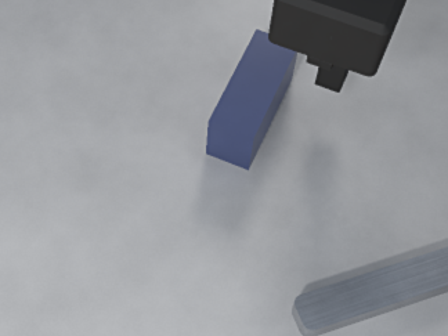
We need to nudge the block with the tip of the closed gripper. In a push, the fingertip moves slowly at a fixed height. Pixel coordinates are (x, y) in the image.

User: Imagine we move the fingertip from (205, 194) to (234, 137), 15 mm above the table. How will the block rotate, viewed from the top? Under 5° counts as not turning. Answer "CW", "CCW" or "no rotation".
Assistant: no rotation
